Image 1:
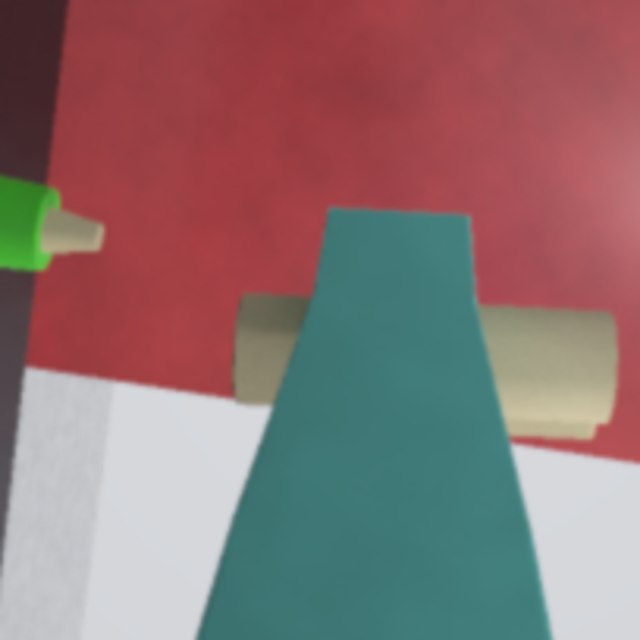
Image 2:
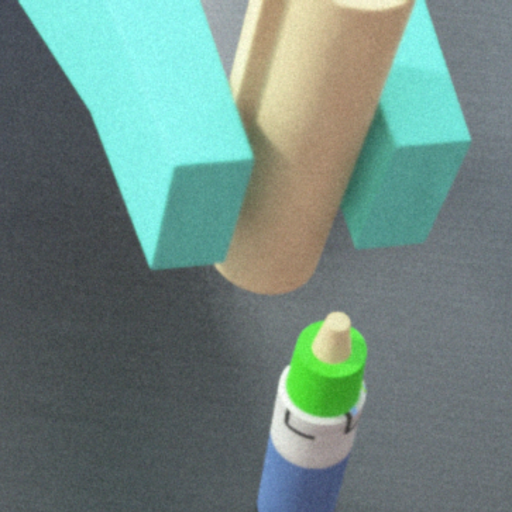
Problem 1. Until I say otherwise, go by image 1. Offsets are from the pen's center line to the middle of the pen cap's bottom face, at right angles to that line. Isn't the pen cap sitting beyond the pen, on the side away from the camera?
Yes

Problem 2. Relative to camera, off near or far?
Far

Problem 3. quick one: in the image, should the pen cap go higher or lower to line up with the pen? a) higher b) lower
a

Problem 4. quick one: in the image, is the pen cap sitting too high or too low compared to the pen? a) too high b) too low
b

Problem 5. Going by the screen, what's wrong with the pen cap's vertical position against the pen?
It's low

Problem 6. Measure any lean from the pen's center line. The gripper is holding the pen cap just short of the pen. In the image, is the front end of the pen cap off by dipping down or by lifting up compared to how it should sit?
down
